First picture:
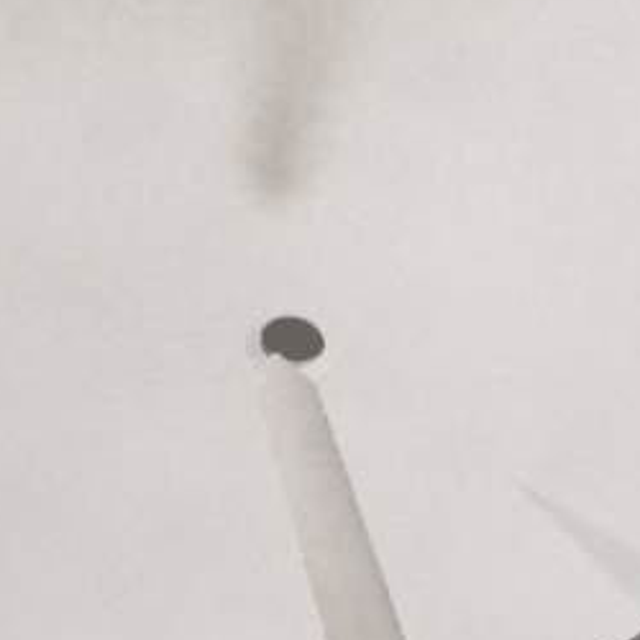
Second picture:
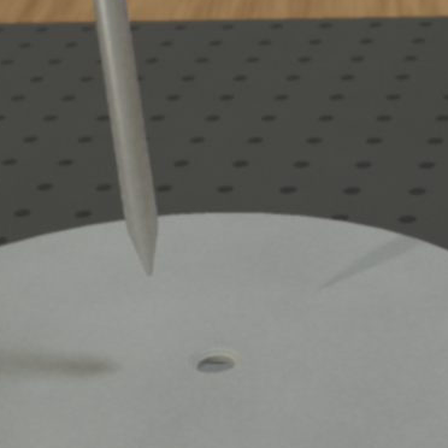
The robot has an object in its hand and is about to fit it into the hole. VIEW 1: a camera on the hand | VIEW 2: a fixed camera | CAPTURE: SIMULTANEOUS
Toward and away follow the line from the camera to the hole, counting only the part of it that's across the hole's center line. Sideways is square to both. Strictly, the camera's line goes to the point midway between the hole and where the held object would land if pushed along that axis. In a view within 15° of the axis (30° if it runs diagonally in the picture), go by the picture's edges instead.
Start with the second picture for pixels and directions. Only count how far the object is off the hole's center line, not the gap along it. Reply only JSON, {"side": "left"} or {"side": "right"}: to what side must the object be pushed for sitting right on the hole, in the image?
{"side": "right"}
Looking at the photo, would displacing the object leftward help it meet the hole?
No
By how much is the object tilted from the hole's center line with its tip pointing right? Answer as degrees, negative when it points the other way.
1.1
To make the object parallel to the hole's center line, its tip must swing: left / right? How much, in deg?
left, 1.1 degrees
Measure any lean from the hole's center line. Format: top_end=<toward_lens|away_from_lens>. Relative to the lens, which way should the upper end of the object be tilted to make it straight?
top_end=toward_lens
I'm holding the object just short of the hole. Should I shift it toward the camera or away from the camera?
I should shift it toward the camera.
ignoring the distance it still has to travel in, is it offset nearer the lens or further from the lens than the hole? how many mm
further from the lens, 2.3 mm
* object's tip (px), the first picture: (274, 356)
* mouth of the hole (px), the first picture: (290, 348)
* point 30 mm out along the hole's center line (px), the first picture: (211, 601)
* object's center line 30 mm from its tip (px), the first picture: (354, 606)
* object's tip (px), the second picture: (149, 275)
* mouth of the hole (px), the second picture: (215, 359)
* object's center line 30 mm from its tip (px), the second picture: (115, 39)
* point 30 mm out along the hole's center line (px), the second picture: (190, 143)
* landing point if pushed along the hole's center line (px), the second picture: (160, 357)
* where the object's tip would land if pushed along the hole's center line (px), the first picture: (302, 271)
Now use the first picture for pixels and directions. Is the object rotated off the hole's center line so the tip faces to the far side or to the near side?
far side
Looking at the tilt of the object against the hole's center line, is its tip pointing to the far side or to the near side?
far side
